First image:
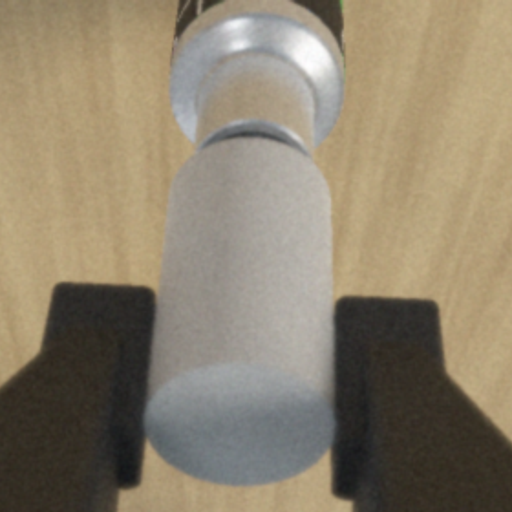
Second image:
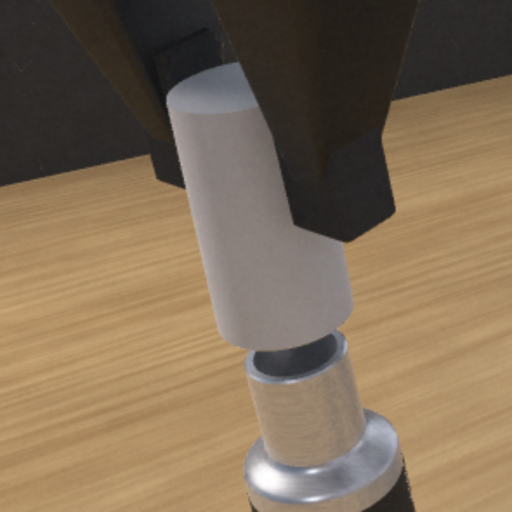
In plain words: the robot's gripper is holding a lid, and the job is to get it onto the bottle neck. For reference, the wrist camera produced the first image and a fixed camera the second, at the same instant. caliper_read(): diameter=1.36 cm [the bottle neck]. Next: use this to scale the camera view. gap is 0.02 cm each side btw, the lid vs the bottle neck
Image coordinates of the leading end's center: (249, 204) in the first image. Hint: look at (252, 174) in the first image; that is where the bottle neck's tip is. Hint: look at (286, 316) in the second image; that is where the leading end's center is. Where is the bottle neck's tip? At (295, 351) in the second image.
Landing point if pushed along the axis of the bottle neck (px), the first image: (250, 173)
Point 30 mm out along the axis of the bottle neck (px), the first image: (243, 364)
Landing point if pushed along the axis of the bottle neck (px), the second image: (295, 352)
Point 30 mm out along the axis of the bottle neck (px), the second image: (243, 142)
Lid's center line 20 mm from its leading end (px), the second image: (256, 173)
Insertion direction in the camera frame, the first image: [0.05, -0.77, 0.63]
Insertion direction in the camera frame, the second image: [0.18, 0.90, 0.40]
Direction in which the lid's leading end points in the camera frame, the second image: [0.15, 0.91, 0.37]
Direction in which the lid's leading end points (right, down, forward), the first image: [0.04, -0.80, 0.60]
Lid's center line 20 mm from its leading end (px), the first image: (243, 337)
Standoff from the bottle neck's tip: 5.5 mm
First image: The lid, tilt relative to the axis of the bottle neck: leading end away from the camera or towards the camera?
Towards
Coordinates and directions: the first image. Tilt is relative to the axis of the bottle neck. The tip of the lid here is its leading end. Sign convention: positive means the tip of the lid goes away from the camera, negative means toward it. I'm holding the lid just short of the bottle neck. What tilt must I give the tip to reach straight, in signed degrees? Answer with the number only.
3
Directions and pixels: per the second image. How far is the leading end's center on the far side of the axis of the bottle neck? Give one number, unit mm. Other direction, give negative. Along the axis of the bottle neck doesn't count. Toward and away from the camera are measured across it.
-0.2
